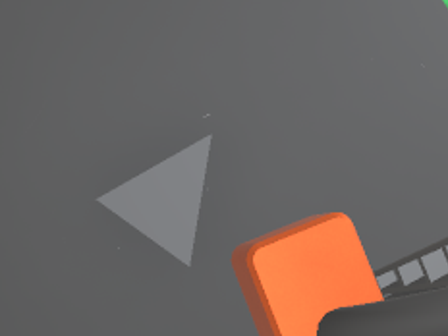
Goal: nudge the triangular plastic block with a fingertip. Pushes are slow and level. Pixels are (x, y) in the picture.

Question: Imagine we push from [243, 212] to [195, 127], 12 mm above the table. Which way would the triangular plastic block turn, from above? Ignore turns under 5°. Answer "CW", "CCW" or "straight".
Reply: CCW
